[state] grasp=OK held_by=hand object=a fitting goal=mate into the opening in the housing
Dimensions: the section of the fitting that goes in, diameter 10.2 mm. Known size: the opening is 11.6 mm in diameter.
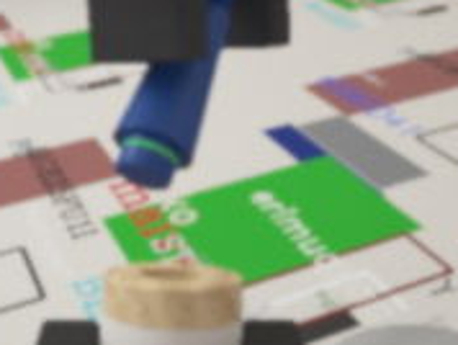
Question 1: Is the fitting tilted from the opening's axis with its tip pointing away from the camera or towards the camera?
Towards
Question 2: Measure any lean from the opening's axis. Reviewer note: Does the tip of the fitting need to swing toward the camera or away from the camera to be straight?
The tip needs to swing 26° away from the camera.
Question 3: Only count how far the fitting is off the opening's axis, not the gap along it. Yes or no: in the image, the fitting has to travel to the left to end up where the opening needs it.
No
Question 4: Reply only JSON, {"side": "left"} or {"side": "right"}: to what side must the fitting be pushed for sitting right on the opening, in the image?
{"side": "right"}
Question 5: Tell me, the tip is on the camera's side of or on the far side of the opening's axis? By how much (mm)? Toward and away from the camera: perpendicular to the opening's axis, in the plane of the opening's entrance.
Can't tell exactly from this view: somewhere between 4 mm to the camera's side and 7 mm to the far side. A closer look or another angle would help.
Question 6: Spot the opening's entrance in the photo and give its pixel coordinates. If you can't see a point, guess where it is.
(173, 274)
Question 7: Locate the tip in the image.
(141, 177)
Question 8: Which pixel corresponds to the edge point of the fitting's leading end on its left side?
(115, 169)
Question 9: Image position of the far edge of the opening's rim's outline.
(173, 268)
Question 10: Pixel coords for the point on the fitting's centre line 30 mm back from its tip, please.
(195, 36)
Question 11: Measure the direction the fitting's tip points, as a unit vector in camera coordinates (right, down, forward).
[-0.32, 0.85, -0.41]
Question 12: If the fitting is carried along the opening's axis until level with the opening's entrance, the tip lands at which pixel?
(138, 273)
